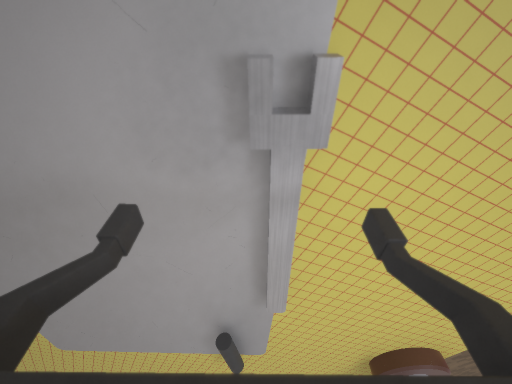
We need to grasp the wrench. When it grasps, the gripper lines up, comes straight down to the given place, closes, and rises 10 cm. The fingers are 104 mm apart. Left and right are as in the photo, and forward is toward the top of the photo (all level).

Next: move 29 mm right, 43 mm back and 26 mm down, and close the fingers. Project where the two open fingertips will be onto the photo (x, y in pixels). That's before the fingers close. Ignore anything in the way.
[219, 234] and [376, 236]

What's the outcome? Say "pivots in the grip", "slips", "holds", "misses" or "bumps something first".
holds

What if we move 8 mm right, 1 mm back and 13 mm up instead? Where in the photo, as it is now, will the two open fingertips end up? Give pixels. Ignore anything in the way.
[150, 237] and [393, 241]
